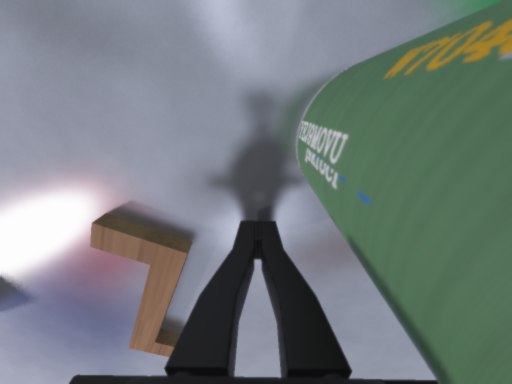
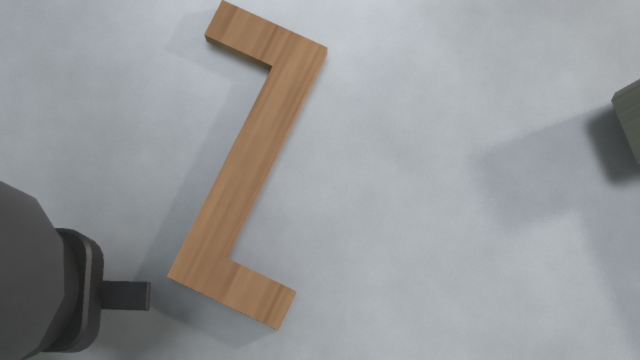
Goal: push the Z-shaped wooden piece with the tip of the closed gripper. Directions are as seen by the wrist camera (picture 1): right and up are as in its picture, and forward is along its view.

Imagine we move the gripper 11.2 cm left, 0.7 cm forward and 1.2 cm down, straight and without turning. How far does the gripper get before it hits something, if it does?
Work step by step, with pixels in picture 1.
Path of the gripper's tip: [258, 230] to [100, 245]
Height above the table: 0.6 cm to 0.6 cm
After 4.2 cm, a finger hits the Z-shaped wooden piece at [179, 251].
Answer: About 4.2 cm
